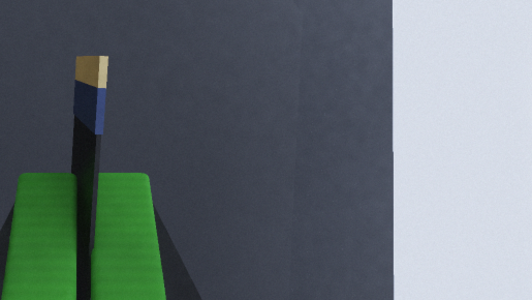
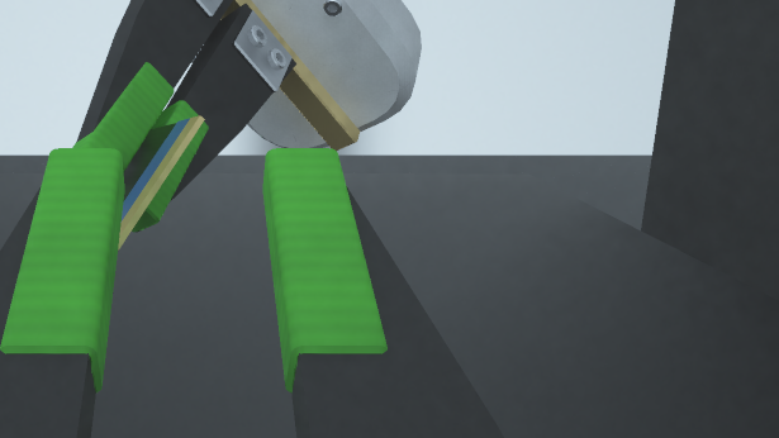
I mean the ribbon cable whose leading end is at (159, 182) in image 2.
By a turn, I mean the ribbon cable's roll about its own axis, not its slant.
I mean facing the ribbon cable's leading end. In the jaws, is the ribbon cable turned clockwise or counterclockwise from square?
Counterclockwise
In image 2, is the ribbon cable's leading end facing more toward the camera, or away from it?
Toward
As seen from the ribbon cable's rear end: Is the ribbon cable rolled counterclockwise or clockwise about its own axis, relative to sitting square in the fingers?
Clockwise
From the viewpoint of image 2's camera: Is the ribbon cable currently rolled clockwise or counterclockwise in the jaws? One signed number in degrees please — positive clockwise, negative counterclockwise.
-7
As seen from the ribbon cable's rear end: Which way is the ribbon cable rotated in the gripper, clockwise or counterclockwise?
Clockwise
